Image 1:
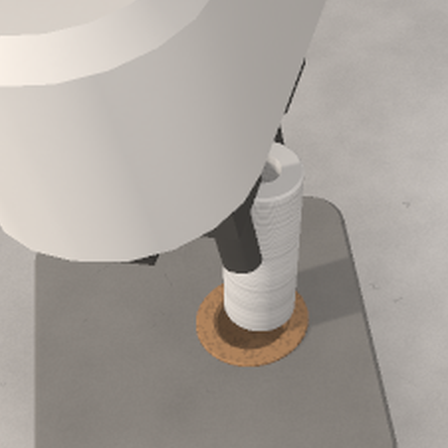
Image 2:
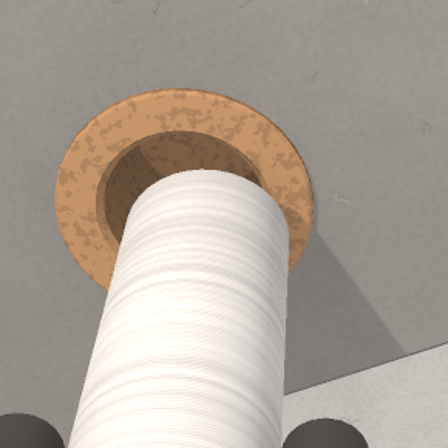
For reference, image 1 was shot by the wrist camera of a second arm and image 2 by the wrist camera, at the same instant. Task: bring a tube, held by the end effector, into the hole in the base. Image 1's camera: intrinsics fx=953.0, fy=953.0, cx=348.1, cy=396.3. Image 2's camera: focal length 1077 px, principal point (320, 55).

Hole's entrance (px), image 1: (251, 318)
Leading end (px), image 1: (259, 302)
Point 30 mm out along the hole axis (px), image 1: (240, 247)
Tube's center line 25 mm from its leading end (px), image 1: (260, 244)
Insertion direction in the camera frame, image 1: [0.01, 0.54, 0.84]
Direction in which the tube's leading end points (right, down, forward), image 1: [-0.09, 0.51, 0.85]
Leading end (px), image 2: (207, 237)
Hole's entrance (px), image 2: (183, 210)
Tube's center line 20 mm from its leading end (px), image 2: (190, 356)
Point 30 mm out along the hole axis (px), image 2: (148, 366)
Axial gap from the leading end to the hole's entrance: 4 mm
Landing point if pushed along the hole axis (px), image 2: (210, 222)
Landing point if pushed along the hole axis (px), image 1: (260, 310)

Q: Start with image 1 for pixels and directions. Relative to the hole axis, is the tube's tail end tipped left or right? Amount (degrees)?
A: 5.7° right

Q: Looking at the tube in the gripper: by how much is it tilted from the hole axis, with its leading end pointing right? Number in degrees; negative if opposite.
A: -5.7

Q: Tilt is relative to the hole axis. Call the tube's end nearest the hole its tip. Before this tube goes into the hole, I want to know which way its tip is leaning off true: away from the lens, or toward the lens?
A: Away from the lens

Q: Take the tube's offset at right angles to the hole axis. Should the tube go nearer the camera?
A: Yes

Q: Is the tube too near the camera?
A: No

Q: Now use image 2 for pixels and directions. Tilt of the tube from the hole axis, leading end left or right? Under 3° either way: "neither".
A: neither

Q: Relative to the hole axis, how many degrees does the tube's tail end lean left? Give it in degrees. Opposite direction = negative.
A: -1.2
